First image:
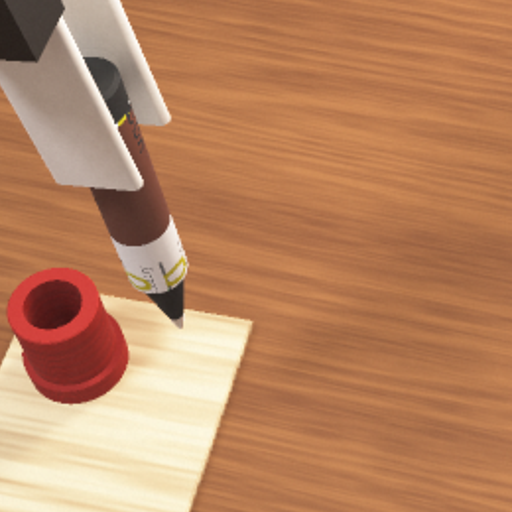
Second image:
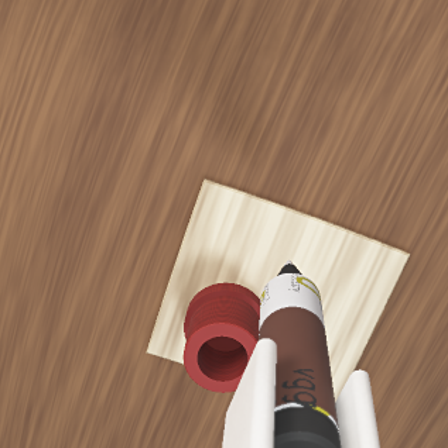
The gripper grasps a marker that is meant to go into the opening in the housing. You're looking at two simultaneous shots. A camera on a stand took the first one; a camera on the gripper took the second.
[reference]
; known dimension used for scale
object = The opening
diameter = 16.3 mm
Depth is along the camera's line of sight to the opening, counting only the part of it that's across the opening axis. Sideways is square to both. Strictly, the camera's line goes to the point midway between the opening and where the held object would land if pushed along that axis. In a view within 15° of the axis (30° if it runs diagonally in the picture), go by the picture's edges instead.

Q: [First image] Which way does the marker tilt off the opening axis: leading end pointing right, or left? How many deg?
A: Right, 2°
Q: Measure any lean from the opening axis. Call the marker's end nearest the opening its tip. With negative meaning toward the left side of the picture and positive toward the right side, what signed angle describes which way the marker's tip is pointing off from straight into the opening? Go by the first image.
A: +2°
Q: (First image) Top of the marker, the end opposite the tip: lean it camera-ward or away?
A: Camera-ward
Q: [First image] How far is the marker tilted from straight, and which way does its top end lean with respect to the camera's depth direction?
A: 2 degrees, top end away from the camera
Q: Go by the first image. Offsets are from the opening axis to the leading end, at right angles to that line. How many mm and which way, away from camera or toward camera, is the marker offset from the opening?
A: 29.8 mm toward the camera.
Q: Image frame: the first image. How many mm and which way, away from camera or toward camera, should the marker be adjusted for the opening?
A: 29.8 mm away from the camera.
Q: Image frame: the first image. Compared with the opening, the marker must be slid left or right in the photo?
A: Left
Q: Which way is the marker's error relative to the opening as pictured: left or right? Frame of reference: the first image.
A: Right
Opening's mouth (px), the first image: (52, 304)
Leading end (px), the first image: (180, 326)
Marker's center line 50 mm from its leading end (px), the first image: (133, 206)
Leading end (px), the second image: (289, 262)
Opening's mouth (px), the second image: (222, 359)
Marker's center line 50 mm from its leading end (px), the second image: (292, 348)
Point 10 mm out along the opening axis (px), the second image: (221, 374)
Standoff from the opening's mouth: 11.2 mm
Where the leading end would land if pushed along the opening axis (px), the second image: (287, 250)
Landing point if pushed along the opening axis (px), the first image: (188, 349)
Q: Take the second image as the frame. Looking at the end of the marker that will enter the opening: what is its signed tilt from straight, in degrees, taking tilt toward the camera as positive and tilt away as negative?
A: 2°
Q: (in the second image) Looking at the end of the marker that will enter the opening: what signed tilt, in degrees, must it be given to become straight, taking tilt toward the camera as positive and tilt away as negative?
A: -2°
